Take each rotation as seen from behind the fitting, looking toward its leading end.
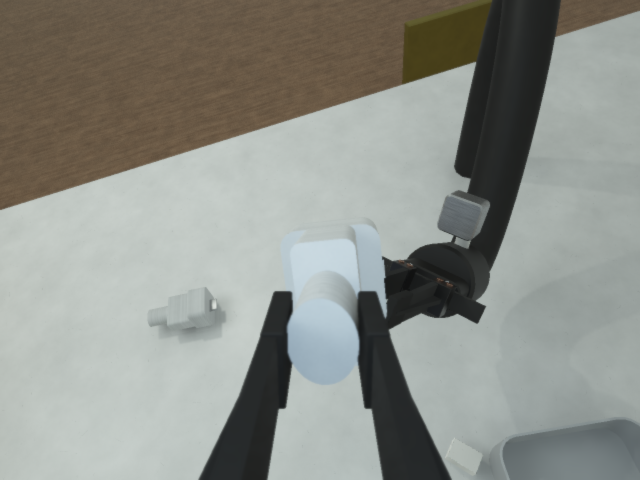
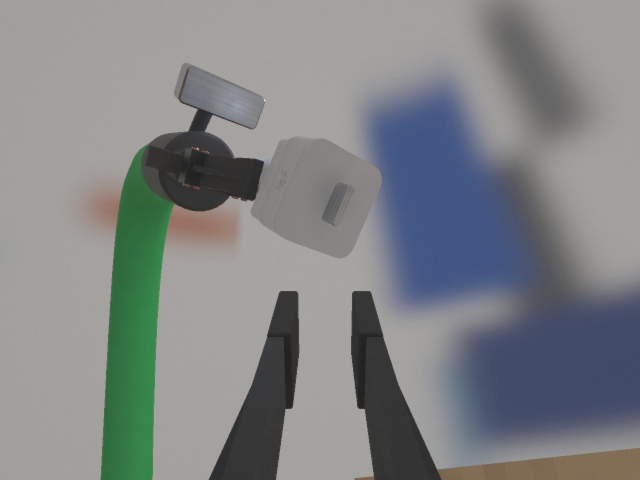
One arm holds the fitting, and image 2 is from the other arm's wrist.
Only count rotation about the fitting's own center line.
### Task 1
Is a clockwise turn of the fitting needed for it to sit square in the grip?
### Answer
yes
